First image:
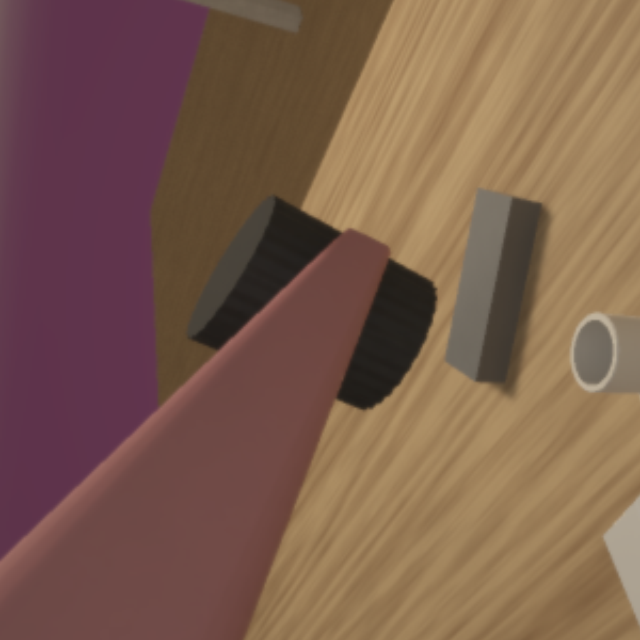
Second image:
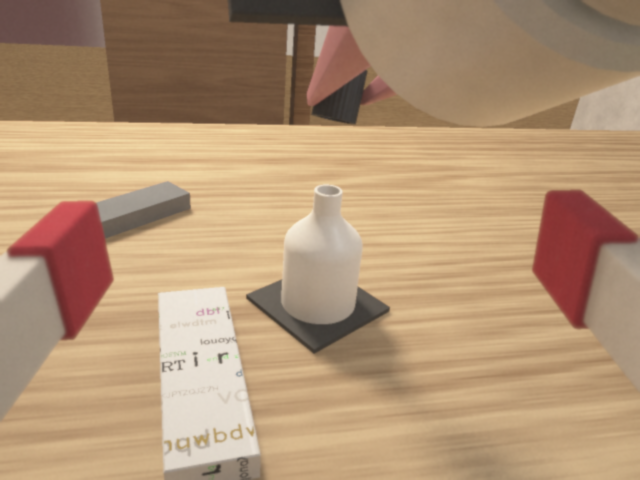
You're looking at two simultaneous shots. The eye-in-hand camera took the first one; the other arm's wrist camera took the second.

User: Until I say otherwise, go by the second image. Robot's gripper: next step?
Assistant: Swing the grasped cap's rear end 7 degrees to the left and 21 degrees toward the viewer, pivoting on its leading end. Move the grasped cap 1 mm to the right. Then push it straight on.
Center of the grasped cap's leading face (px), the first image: [394, 343]
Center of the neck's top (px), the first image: [592, 352]
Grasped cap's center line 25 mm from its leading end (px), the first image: [232, 265]
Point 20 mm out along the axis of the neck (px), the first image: [496, 347]
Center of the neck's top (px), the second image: [328, 190]
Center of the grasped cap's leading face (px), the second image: [333, 119]
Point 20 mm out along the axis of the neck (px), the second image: [331, 153]
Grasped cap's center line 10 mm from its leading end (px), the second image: [338, 98]
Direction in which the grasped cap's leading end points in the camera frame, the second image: [-0.21, 0.96, 0.15]
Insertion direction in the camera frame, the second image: [-0.08, 0.86, 0.50]
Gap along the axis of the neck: 37 mm
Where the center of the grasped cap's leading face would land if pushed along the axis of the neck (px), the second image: [327, 190]
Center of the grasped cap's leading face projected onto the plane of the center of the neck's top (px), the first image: [590, 353]

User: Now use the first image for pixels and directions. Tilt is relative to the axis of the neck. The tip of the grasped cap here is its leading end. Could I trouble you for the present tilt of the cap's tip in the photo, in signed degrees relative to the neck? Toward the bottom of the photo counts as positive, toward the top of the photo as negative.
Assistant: +22°

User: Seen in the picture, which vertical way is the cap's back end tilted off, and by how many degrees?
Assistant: Up, 22°
